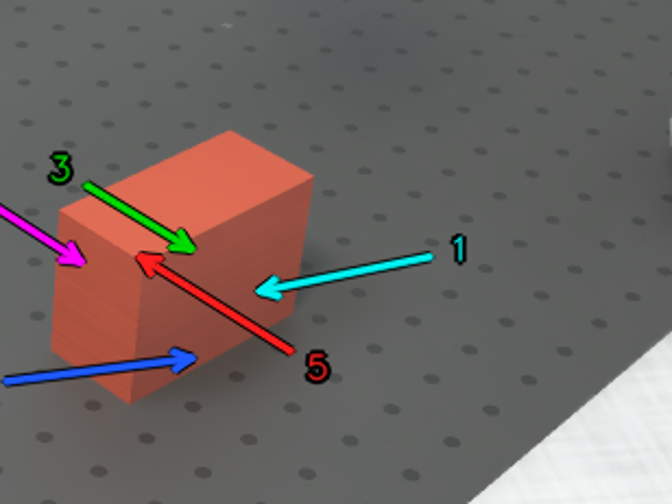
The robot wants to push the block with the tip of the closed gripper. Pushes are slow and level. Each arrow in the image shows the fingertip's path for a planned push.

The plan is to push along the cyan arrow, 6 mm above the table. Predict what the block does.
It slides along with almost no turn.
